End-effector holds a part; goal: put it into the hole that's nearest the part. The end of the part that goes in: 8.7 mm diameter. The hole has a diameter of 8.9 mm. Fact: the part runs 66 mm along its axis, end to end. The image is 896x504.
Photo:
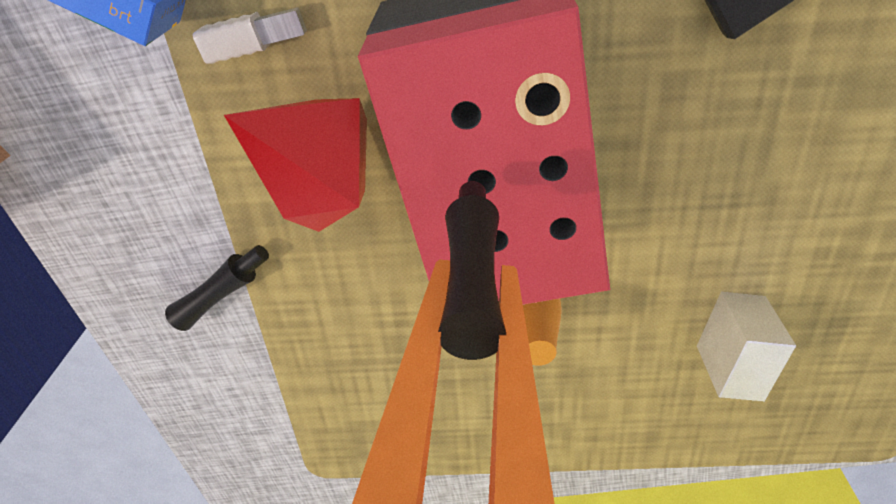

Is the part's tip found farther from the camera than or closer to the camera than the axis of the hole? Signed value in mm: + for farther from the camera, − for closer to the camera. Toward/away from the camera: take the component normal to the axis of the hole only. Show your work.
Leading end at [472, 192], hole at [481, 182]
Gap along the axis ≈ 11.5 mm
Pushed straight in, it lands at [472, 175]
Its miss has a component of 6.9 px closer to the camera
Scale that way ≈ 2.62 px/mm
Offset = 6.9 / 2.62 = 2.6 mm
Answer: -2.6
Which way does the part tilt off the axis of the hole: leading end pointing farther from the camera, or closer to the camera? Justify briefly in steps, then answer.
Leading end at [472, 192]
50 mm back along its center line: [472, 293]
If it were straight, that would be at [473, 287]
The difference has a component of 5.9 px farther from the camera
At about 3.05 px/mm, that's 5.9 / 3.05 = 1.9 mm
Its tail end leans asin(1.9 / 50) = 2° that way, so its leading end points closer to the camera
Answer: closer
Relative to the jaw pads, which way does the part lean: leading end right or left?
left
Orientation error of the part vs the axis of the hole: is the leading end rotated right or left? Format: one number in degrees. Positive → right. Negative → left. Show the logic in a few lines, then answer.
Leading end at [472, 192]
50 mm back along its center line: [472, 293]
If it were straight, that would be at [473, 287]
The difference has a component of 1.0 px left
At about 3.87 px/mm, that's 1.0 / 3.87 = 0.3 mm
Its tail end leans asin(0.3 / 50) = 0° that way
Answer: 0
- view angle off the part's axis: 31°
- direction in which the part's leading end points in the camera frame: [0.01, -0.60, 0.80]
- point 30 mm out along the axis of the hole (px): [483, 229]
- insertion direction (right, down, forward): [0.01, -0.57, 0.82]
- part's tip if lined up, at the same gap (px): [482, 199]
